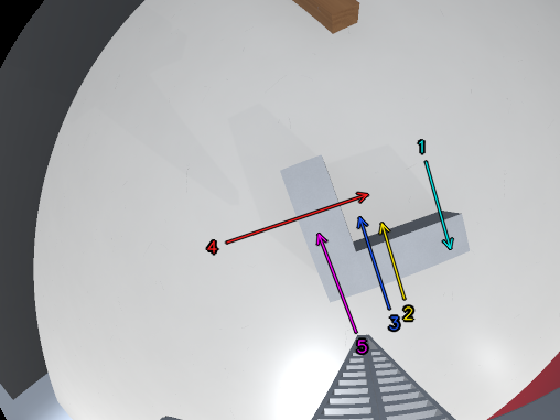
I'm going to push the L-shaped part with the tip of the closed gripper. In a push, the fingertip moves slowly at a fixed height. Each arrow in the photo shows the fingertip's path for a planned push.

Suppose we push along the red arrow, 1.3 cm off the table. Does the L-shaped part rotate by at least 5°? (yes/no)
yes
